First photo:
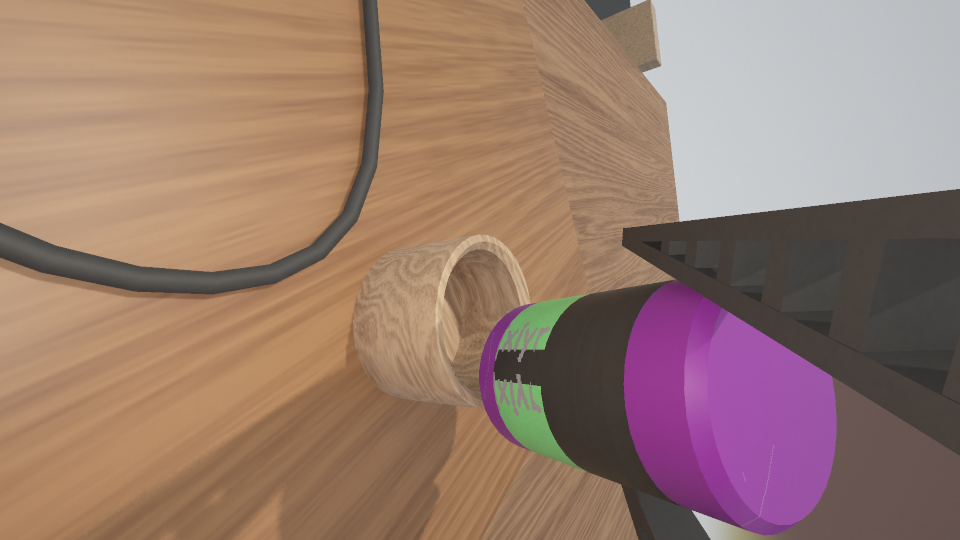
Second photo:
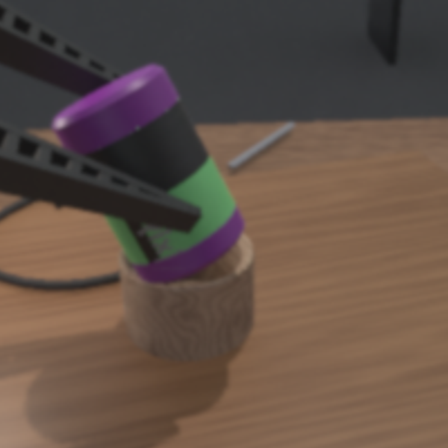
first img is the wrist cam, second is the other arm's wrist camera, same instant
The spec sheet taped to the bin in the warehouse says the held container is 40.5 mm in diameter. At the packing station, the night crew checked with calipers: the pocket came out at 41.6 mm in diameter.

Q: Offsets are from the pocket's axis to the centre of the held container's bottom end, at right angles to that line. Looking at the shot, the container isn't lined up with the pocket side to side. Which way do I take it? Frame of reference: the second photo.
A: Left

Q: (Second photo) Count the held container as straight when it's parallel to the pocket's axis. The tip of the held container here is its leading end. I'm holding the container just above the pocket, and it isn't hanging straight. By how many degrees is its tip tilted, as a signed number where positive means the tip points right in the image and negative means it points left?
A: 25°

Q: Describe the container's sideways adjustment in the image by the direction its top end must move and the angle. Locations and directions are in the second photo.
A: Right, 25°

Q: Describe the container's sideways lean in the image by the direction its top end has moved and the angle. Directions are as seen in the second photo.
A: Left, 25°

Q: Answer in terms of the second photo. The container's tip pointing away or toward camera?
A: toward

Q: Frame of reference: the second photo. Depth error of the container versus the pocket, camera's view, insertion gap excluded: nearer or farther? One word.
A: nearer

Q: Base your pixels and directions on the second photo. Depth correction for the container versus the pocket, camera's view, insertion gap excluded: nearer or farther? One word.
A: farther

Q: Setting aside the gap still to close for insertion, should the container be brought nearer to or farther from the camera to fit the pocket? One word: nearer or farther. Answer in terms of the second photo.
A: farther
